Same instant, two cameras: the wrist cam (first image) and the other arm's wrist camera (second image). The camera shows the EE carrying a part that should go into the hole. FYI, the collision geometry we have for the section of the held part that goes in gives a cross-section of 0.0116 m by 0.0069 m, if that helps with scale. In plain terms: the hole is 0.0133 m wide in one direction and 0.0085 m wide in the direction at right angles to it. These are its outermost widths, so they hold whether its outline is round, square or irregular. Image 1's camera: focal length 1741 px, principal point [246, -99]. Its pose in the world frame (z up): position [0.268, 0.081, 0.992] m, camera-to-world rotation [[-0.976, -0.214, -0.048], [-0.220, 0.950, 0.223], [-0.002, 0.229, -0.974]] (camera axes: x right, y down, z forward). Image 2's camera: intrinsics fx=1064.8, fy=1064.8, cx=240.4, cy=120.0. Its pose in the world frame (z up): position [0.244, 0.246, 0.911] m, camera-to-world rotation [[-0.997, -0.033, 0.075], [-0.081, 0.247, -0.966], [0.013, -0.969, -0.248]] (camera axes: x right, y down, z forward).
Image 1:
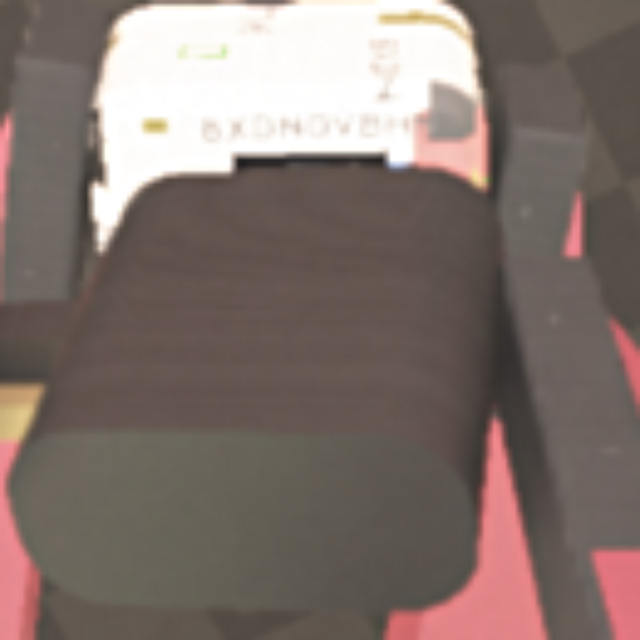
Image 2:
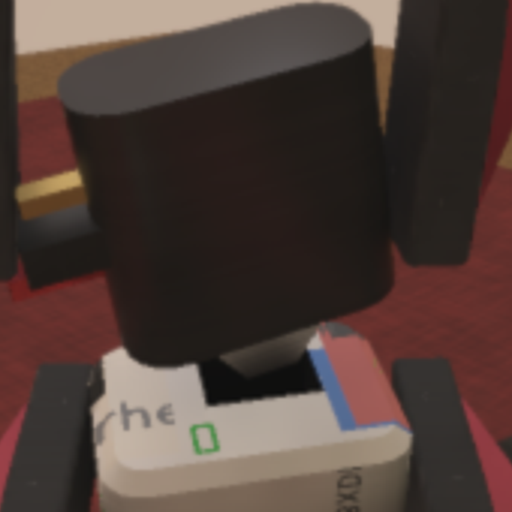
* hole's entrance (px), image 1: [310, 193]
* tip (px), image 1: [326, 182]
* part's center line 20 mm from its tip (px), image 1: [286, 335]
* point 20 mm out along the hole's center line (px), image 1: [307, 345]
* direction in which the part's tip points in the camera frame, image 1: [0.19, -0.42, 0.89]
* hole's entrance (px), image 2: [258, 374]
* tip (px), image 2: [267, 360]
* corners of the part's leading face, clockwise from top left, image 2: [238, 359], [286, 343], [297, 362], [247, 378]
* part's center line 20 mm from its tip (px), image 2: [242, 215]
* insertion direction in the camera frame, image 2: [0.00, 0.90, 0.43]
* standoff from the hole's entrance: 0.6 mm
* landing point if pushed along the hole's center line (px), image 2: [267, 364]
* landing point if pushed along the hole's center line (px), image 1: [326, 178]

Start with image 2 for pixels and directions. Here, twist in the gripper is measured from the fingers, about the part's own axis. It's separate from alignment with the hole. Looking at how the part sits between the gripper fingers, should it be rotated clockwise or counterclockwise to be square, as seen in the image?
Clockwise

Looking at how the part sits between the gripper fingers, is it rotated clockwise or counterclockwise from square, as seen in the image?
Counterclockwise

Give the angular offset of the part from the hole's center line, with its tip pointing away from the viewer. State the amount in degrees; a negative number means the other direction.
3

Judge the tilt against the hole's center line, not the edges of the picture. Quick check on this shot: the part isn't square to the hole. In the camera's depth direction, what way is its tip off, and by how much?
Away from the camera, 3°

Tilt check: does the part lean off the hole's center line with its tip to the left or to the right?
right

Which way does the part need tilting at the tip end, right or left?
Left

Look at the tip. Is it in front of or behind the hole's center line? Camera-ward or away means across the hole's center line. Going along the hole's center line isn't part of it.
behind

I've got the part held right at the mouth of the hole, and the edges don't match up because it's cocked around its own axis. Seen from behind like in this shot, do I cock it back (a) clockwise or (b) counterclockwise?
a

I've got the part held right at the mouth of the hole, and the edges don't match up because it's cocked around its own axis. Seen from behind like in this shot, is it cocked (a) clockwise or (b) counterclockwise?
b

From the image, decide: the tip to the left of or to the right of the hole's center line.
right

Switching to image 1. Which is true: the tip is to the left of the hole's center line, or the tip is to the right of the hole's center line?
right
